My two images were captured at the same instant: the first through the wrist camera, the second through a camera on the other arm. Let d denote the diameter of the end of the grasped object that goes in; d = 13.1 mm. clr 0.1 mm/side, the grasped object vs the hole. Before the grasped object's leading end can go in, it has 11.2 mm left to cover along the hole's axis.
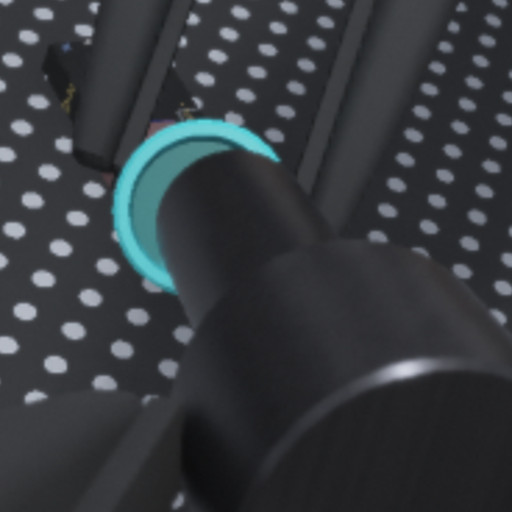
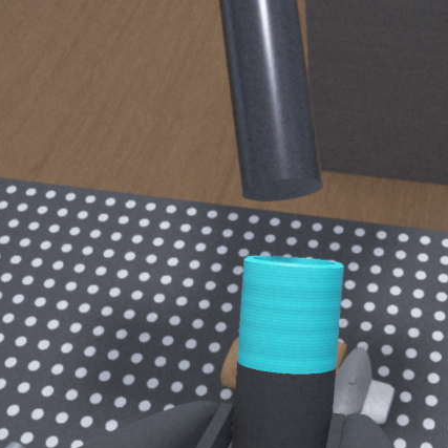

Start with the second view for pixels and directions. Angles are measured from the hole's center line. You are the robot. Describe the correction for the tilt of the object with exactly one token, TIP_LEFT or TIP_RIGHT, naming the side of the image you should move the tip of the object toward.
TIP_LEFT
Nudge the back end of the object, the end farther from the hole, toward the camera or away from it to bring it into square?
Toward the camera
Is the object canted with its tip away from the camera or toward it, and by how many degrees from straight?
Tip toward the camera, 14°
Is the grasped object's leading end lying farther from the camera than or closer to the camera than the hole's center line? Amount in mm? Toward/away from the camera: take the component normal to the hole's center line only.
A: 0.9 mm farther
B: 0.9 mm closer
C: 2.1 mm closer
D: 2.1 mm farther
A
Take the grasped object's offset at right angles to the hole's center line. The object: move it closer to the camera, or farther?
Closer
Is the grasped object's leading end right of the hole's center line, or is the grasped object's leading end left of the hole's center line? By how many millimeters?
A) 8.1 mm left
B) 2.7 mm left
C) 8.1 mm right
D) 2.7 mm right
B
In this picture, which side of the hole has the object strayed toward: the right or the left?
It has strayed toward the left.
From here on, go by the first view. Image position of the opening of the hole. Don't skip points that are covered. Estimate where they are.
[203, 208]
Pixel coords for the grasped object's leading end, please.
[232, 224]
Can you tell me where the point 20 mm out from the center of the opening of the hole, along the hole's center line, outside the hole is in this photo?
[205, 206]
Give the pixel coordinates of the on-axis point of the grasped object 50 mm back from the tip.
[360, 438]
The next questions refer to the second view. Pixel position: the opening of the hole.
[294, 260]
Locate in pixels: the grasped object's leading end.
[282, 190]
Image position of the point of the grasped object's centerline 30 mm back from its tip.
[260, 18]
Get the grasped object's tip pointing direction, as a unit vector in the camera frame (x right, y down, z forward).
[0.14, 0.98, -0.17]
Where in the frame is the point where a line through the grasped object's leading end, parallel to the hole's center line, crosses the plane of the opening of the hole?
[277, 259]
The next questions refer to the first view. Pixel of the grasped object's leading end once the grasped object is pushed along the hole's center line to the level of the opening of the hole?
[229, 224]
